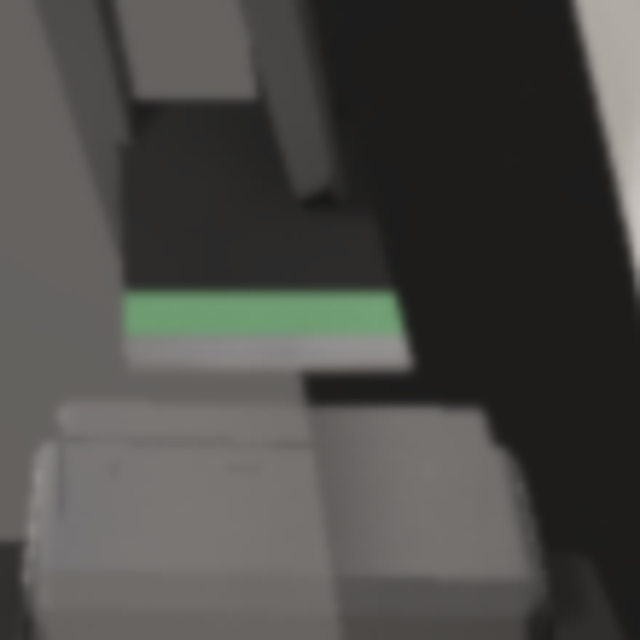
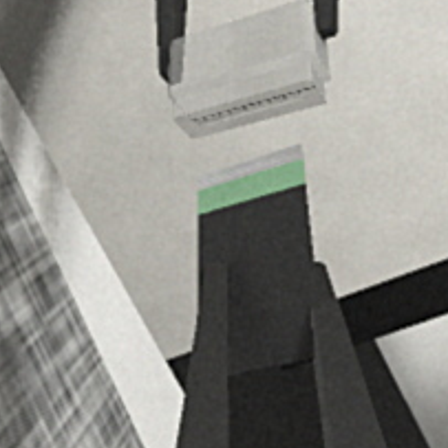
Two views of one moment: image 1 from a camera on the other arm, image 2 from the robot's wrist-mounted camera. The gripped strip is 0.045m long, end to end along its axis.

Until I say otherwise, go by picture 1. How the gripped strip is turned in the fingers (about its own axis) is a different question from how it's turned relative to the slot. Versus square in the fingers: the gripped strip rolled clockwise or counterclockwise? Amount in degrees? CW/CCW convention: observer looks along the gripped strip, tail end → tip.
Counterclockwise, 27 deg
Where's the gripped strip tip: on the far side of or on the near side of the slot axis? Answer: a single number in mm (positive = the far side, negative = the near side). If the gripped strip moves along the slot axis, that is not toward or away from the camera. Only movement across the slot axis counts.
0.0
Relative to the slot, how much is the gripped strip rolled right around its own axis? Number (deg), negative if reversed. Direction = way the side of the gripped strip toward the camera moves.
+1
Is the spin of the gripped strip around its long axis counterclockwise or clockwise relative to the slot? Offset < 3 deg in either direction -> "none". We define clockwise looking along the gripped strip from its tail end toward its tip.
none
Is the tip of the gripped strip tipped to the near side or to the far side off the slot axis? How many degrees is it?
Far side, 4 deg
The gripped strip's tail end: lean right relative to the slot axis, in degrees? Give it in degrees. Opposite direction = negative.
-3
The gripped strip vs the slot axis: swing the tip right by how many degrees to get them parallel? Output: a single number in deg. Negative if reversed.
-3
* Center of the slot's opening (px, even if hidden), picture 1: [272, 456]
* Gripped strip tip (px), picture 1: [268, 365]
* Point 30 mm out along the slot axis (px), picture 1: [260, 263]
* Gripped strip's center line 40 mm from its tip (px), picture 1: [234, 127]
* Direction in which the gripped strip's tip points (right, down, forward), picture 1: [0.04, 0.50, -0.86]
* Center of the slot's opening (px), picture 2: [248, 110]
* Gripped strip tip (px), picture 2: [248, 160]
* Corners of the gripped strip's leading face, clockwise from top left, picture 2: [198, 175], [299, 143], [301, 145], [199, 177]
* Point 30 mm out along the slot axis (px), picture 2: [250, 232]
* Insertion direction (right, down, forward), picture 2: [0.00, -0.81, 0.59]
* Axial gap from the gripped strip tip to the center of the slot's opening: 13.1 mm
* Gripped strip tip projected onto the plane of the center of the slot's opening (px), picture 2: [247, 111]
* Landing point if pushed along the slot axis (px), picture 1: [274, 457]
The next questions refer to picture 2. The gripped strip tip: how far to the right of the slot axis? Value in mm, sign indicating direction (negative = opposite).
-0.2
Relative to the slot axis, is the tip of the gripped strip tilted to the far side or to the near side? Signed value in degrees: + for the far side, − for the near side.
+5
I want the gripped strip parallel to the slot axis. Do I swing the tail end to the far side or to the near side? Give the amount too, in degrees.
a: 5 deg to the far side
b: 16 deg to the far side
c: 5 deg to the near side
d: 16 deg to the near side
a
